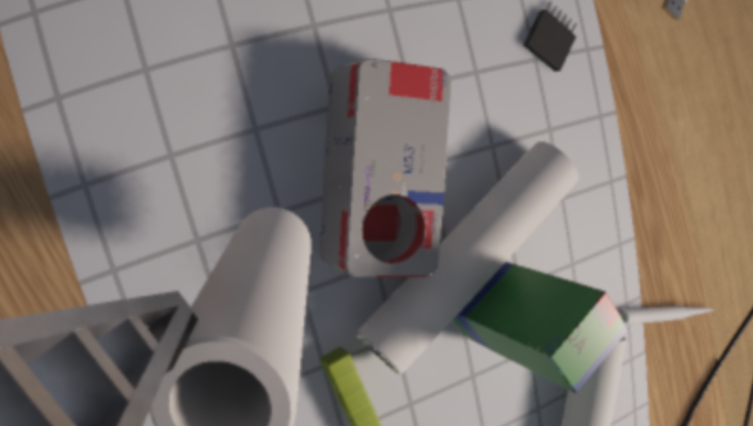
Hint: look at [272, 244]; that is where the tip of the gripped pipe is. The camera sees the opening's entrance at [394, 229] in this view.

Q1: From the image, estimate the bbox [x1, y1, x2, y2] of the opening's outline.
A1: [361, 194, 425, 263]
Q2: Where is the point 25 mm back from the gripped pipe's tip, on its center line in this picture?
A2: [266, 264]
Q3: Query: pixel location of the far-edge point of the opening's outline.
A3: [422, 240]
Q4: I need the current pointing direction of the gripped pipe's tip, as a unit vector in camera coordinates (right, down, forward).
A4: [-0.03, -0.34, 0.94]
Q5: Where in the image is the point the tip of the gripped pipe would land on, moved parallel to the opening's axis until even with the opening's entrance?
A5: [266, 241]
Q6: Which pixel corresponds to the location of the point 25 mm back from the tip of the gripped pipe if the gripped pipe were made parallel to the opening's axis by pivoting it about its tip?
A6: [293, 255]
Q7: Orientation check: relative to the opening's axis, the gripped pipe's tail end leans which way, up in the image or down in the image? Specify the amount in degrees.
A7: 12° down
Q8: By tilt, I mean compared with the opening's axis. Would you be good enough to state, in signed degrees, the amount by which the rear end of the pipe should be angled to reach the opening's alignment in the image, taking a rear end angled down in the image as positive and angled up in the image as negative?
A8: -12°
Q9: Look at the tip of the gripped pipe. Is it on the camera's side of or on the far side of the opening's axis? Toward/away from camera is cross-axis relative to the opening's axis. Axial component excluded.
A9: camera's side
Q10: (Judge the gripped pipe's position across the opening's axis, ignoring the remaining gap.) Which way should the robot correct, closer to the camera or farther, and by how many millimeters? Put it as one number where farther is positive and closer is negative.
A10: +45.1 mm
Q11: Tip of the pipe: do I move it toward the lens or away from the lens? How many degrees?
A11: Toward the lens, 17°
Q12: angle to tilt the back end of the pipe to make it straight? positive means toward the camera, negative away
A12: -17°
